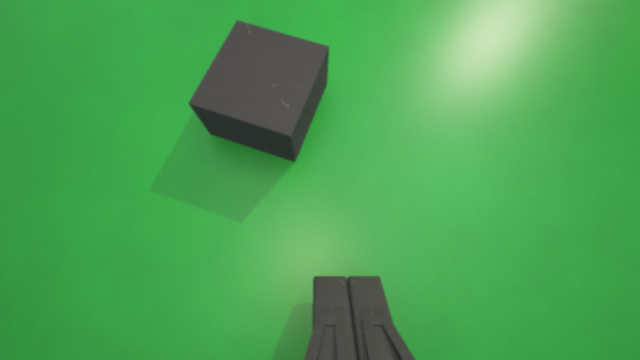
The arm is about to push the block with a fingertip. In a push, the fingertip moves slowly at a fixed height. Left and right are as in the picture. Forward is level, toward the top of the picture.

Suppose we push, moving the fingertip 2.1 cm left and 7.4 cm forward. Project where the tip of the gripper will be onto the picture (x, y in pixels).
[289, 90]

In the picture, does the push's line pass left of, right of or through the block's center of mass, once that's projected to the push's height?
Right of it

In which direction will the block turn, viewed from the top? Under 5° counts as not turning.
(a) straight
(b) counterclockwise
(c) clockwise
b
